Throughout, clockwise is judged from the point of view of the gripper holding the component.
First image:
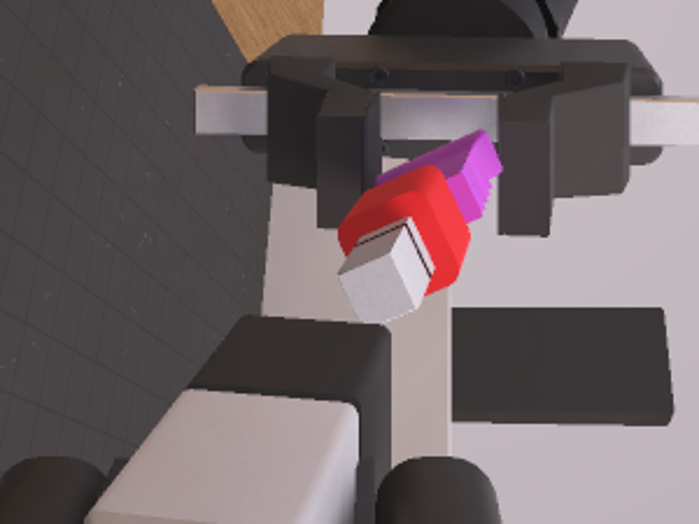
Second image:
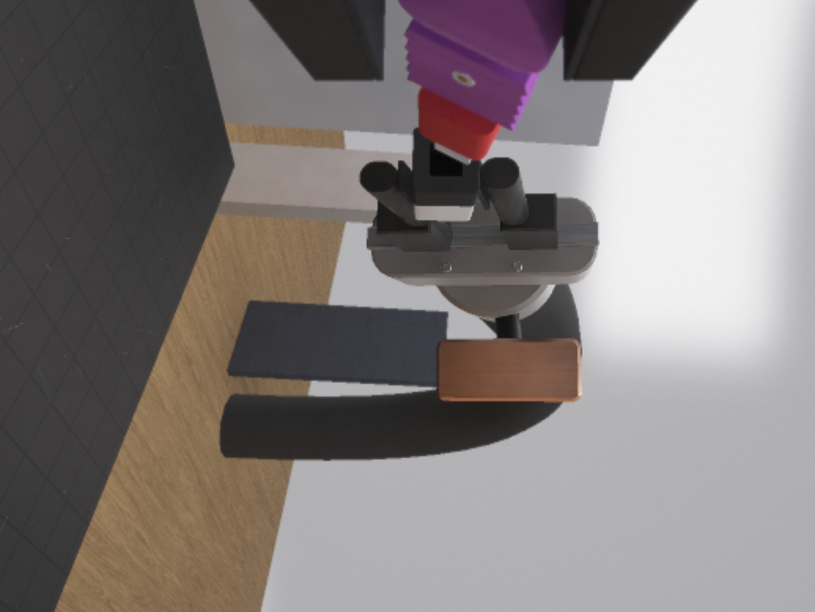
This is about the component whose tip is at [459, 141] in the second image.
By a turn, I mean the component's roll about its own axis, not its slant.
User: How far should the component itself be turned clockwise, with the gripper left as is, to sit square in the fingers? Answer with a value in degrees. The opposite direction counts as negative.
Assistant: -26.2
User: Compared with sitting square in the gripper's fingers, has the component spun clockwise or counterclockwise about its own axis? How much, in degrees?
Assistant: clockwise, 26.2 degrees
